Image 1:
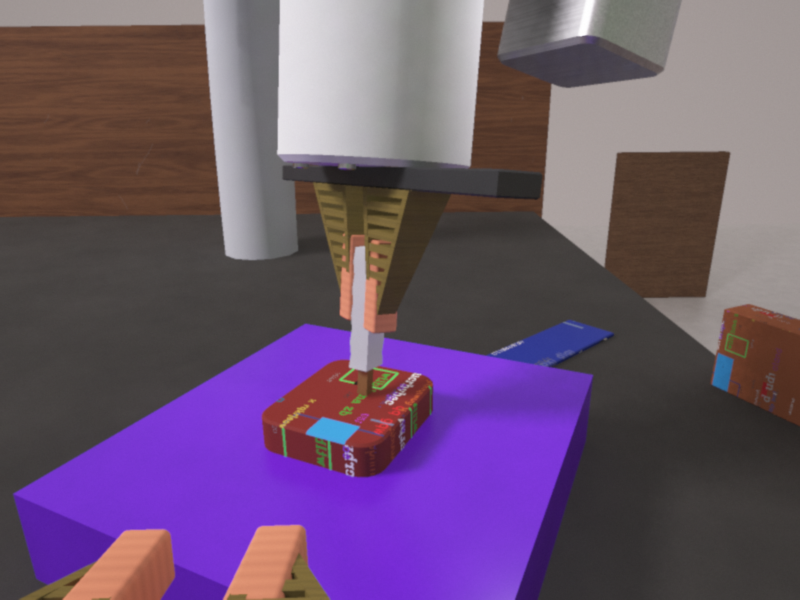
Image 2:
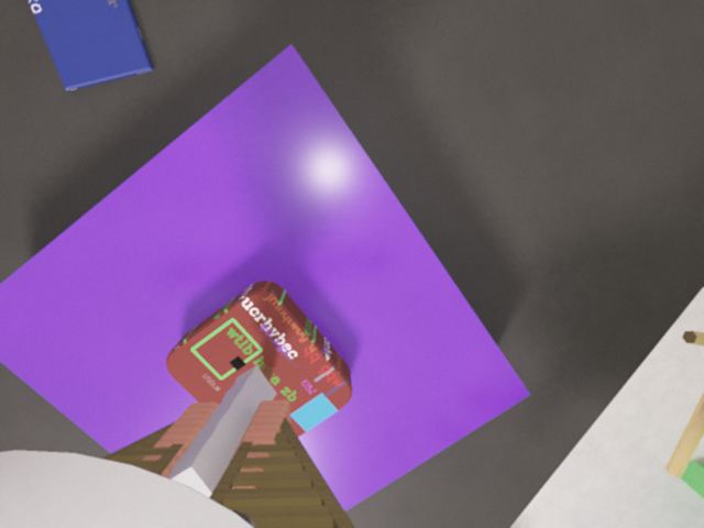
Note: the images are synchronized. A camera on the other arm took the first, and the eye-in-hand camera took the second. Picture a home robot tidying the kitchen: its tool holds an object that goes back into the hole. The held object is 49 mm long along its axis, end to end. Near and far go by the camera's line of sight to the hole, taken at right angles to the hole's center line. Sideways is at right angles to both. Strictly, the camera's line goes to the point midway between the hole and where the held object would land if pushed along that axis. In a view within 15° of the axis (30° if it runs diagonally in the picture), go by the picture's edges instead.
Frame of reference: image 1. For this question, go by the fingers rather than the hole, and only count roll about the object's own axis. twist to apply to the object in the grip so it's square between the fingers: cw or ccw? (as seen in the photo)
cw

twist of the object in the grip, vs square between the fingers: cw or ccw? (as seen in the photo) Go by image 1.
ccw

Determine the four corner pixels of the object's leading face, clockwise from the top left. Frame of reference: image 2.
(257,368), (267,362), (274,372), (264,377)

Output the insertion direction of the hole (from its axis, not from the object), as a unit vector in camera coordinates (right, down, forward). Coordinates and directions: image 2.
[-0.06, -0.26, 0.96]

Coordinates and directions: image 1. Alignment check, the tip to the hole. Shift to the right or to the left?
Left

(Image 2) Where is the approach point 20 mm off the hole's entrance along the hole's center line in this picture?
(218,404)

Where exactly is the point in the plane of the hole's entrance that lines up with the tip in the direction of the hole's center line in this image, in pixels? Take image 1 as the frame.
(364,395)

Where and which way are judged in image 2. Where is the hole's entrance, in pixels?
(237,363)

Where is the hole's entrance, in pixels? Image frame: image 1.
(360,382)

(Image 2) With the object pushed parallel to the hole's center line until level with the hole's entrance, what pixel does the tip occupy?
(266,369)

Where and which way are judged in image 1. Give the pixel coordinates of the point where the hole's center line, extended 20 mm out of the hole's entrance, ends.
(358,330)

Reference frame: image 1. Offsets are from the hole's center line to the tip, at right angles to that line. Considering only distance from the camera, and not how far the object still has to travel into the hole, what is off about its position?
It is too close to the camera

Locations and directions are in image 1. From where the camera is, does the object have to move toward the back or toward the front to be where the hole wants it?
back

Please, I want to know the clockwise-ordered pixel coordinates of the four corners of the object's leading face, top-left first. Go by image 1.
(357,393), (363,390), (372,392), (366,395)

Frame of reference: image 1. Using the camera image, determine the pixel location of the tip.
(364,393)

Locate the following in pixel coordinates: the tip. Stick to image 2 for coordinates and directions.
(265,370)

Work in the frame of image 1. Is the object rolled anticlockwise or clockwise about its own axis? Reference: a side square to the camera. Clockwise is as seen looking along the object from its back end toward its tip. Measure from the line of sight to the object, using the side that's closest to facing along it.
Clockwise

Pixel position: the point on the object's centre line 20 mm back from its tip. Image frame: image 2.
(246,404)

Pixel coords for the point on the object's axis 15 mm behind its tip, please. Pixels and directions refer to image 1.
(366,350)

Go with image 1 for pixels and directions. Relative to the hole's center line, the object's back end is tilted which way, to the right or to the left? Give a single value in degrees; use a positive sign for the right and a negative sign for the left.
5

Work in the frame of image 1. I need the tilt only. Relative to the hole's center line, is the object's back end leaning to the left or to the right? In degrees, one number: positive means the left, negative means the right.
-5

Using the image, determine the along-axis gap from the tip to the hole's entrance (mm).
0.7 mm

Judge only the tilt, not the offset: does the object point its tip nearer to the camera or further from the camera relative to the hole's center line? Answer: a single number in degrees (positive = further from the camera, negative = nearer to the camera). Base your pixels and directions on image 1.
-7

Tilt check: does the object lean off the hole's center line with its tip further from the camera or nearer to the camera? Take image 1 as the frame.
Nearer
